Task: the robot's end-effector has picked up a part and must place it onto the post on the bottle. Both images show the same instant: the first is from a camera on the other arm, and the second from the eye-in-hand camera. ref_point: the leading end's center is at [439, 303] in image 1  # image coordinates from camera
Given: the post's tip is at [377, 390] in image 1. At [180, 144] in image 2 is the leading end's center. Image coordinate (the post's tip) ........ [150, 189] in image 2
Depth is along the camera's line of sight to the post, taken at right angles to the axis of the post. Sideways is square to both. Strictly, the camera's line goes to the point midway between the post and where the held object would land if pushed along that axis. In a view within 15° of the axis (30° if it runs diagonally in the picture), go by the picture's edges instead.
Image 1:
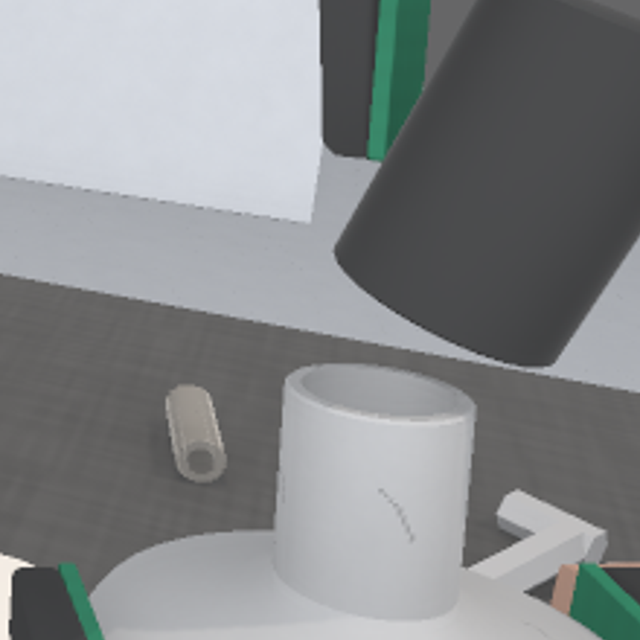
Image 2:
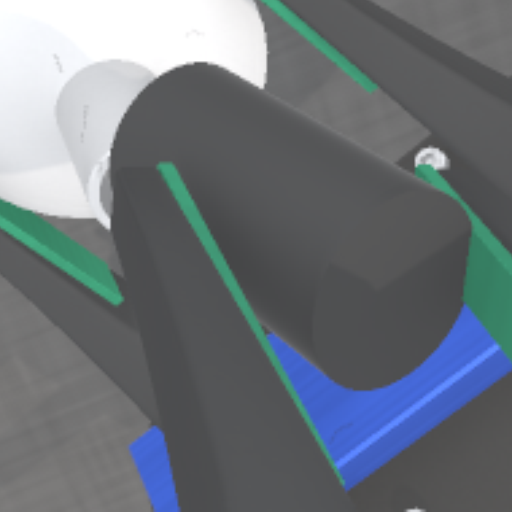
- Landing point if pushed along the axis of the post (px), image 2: [163, 114]
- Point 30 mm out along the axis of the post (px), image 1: [408, 11]

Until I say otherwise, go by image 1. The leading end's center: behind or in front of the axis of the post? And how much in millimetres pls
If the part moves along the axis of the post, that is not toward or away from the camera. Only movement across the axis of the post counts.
9 mm behind
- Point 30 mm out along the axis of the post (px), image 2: [255, 409]

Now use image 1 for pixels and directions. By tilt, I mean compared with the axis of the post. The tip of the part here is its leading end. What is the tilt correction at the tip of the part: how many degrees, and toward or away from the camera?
3° toward the camera
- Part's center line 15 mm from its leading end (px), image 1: [536, 145]

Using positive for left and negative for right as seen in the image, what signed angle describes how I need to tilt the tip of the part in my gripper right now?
-23°

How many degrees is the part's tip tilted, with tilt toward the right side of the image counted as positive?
-23°
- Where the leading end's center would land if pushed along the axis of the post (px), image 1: [434, 365]
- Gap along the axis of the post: 5 mm

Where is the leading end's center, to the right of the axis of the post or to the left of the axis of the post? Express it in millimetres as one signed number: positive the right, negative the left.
+4

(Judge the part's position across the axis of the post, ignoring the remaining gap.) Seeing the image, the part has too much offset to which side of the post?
The right
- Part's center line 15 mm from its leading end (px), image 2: [292, 220]

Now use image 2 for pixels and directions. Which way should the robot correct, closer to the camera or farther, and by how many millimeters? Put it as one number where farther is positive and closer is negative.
+8 mm

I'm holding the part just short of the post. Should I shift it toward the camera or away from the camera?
I should shift it away from the camera.
